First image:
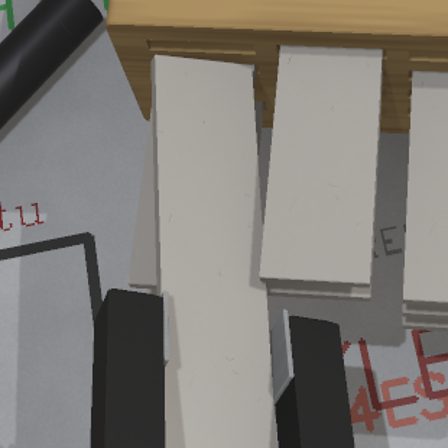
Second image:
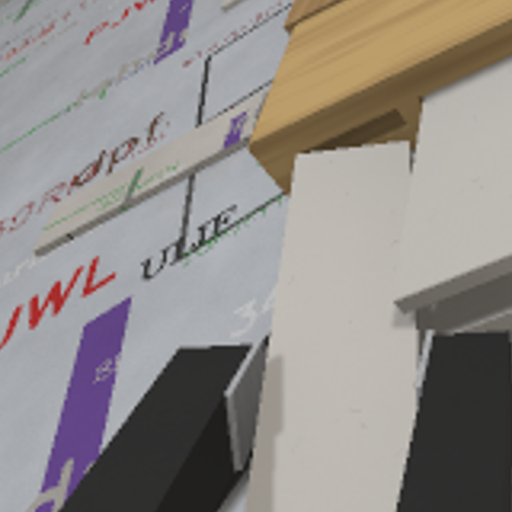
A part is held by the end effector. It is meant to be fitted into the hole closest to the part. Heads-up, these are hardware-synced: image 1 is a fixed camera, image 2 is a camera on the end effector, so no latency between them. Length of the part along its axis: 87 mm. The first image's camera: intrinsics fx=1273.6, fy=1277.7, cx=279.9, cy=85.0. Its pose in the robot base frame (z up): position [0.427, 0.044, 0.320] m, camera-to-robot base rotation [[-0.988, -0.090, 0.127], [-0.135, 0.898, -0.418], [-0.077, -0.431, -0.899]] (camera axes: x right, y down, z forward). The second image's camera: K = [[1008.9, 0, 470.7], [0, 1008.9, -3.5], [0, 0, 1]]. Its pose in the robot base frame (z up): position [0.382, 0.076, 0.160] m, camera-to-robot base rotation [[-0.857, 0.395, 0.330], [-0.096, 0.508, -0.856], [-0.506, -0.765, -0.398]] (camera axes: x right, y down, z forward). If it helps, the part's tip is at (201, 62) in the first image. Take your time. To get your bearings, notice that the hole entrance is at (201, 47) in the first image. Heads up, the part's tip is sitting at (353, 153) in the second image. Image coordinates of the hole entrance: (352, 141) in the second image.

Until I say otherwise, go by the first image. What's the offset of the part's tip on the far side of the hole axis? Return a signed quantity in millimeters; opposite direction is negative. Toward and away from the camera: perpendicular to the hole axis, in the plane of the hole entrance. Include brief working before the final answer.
The first image: tip at (201, 62), hole at (201, 47)
The second image: tip at (353, 153), hole at (352, 141)
Let g be the gap along the axis, d the offset away from the first image's camera, and s the offset to the right in the first image
s ≈ 0.6 mm
In the first image it looks 3.4 mm out along the axis: 0.9 g + 0.45 d = 3.4
In the second image it looks 0.9 mm across the axis (right is positive): 0.56 d + 0.83 s = 0.9
Solving: g = 3.4 mm, d = 0.7 mm
Final answer: 0.7

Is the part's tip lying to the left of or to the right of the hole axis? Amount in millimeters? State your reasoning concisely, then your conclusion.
Tip at (201, 62), hole at (201, 47)
Gap along the axis ≈ 3.4 mm
Pushed straight in, it lands at (203, 49)
Its miss has a component of 2.6 px to the right
Scale that way ≈ 4.5 px/mm
Offset = 2.6 / 4.5 = 0.6 mm
Final answer: 0.6 mm right

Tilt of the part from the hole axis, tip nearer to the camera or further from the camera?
Further

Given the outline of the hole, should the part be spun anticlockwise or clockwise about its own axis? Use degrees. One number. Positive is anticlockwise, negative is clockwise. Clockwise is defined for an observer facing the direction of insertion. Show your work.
Across its tip, its midline runs from (152, 57) to (249, 67)
Matched to the hole, that would run from (151, 67) to (251, 57)
So it's rolled about 25° clockwise
Final answer: 25
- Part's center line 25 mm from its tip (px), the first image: (206, 167)
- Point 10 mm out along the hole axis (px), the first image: (196, 88)
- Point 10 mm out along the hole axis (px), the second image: (344, 173)
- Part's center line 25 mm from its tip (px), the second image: (349, 233)
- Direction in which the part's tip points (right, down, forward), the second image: [-0.08, -0.41, 0.91]
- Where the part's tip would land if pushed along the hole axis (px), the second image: (356, 143)

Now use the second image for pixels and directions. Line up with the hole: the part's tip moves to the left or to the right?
Left

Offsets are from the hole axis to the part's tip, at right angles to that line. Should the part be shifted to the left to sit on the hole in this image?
Yes
